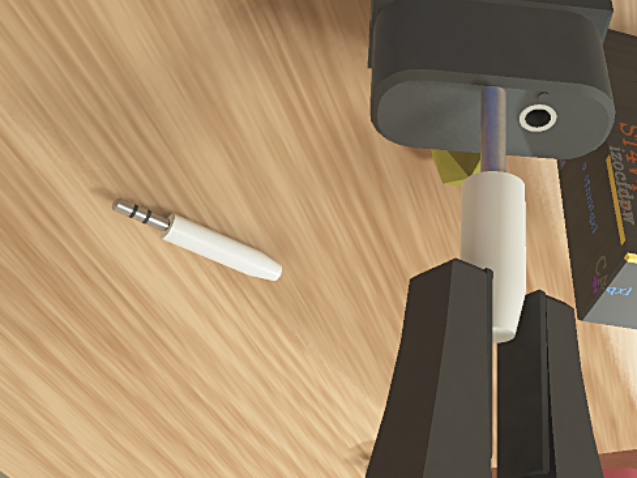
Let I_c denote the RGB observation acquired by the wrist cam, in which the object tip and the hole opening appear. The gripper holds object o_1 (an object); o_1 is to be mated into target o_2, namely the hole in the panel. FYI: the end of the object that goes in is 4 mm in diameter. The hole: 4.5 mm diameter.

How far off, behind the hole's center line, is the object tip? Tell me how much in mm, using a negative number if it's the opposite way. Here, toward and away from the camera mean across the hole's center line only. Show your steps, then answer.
Tip at (493, 90), hole at (537, 118)
Gap along the axis ≈ 1.3 mm
Pushed straight in, it lands at (493, 84)
Its miss has a component of 37.8 px toward the viewer
Scale that way ≈ 4.4 px/mm
Offset = 37.8 / 4.4 = 8.6 mm
Final answer: -8.6
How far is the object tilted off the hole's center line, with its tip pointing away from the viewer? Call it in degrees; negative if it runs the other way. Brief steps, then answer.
If it were straight, the object would be seen about 43° from end-on
It's seen about 55° from end-on
Its tail end leans 55 - 43 = 12° away from the viewer, so its tip points toward the viewer
Final answer: -12
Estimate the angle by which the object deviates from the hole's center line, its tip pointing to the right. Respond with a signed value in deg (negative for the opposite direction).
4
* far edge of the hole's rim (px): (538, 127)
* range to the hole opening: 15.9 cm
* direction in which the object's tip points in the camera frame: [-0.01, -0.88, 0.47]
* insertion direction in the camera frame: [-0.07, -0.77, 0.64]
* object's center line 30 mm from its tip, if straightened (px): (504, 235)
